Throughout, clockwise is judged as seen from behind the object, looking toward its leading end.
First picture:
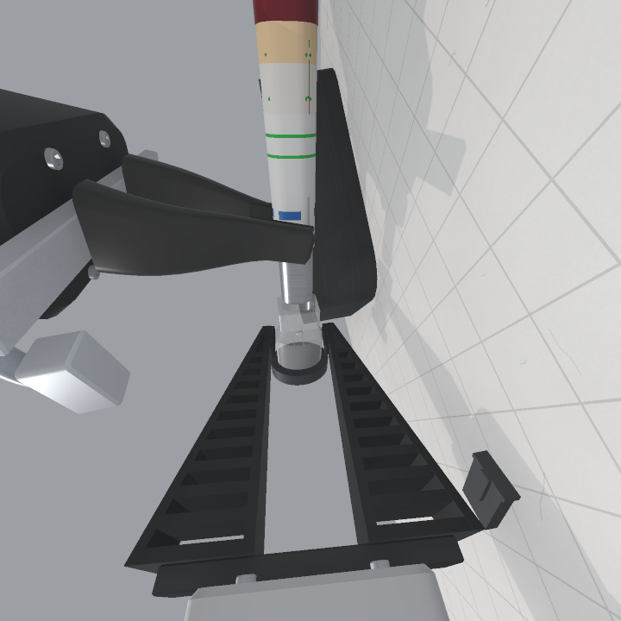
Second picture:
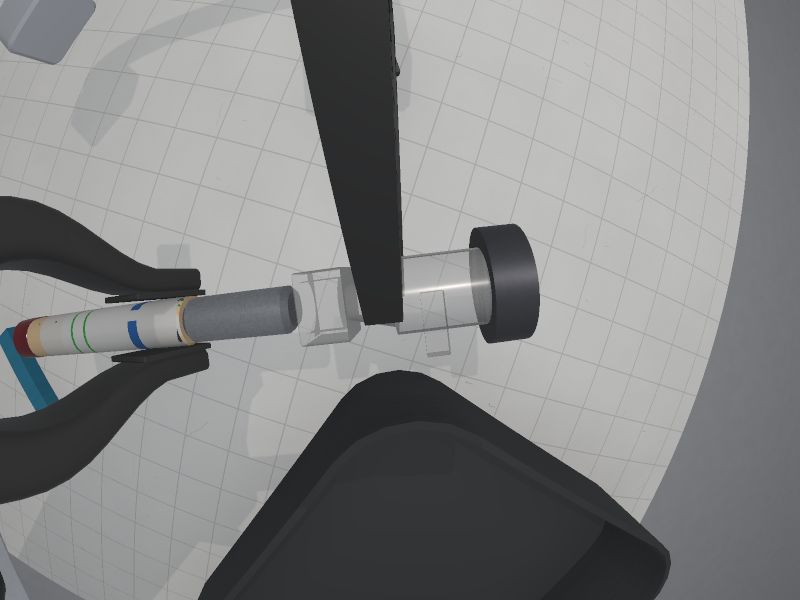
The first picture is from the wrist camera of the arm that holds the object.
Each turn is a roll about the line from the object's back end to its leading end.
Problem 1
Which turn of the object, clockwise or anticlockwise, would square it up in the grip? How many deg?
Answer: anticlockwise, 5°
